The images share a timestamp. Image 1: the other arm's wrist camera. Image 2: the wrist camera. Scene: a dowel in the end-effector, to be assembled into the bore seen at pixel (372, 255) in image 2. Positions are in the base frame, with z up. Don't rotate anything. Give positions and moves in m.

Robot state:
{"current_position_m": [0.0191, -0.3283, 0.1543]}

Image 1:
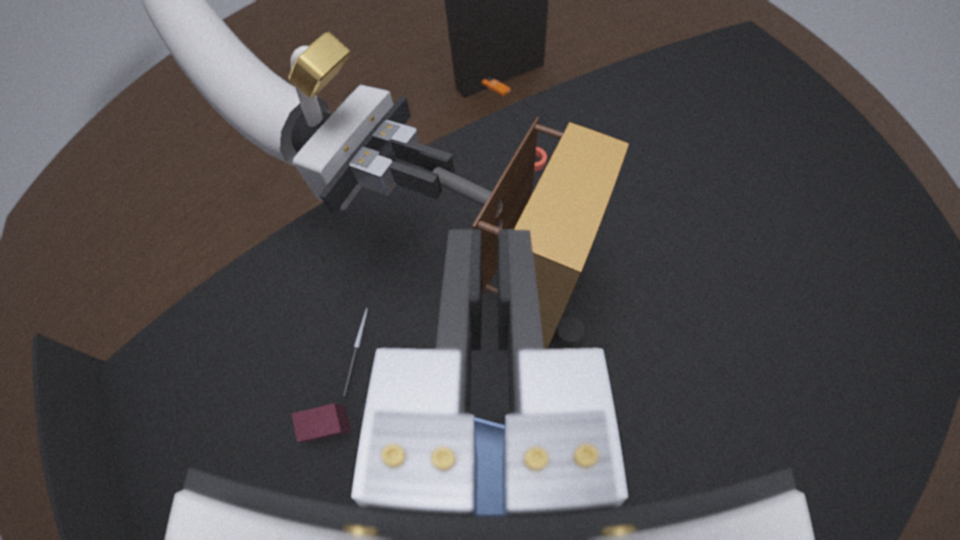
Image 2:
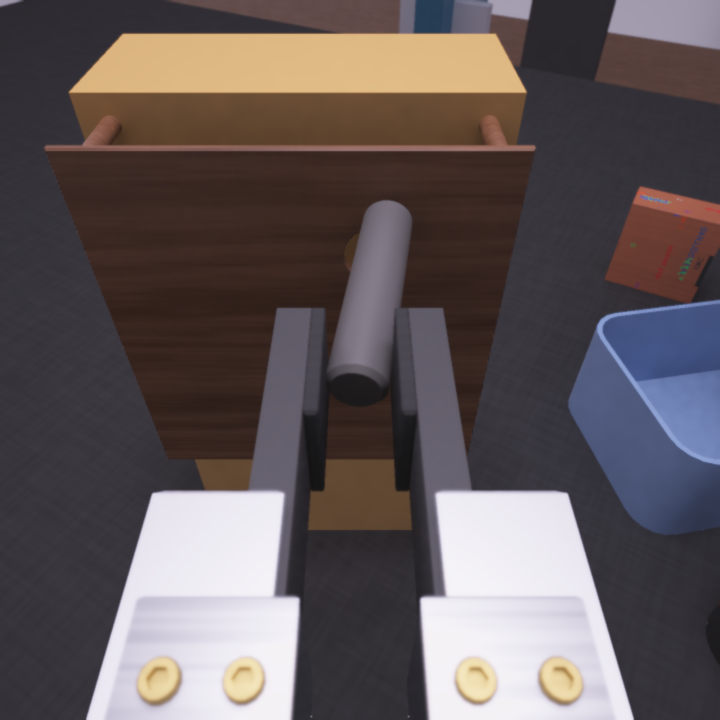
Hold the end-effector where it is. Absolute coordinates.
[0.0191, -0.3283, 0.1543]
